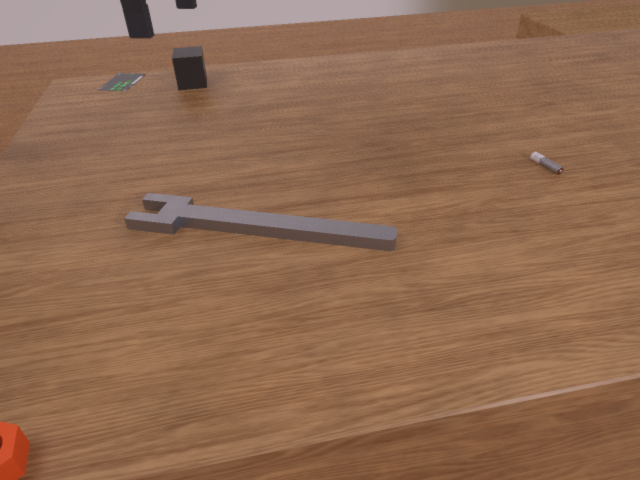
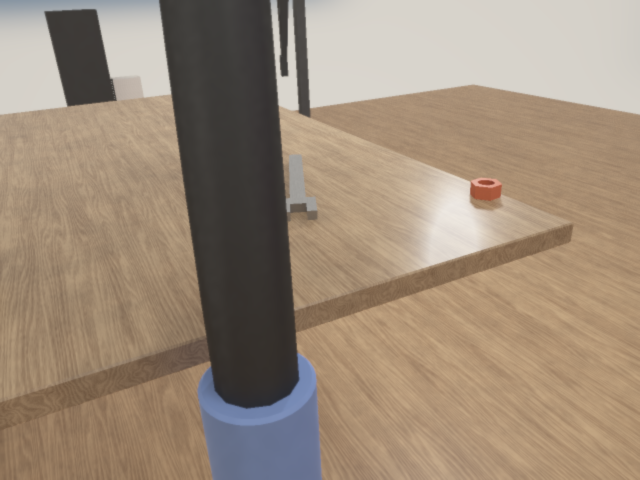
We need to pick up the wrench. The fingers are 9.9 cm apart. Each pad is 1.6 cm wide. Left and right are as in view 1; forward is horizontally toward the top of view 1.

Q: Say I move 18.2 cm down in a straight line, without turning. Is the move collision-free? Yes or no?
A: No
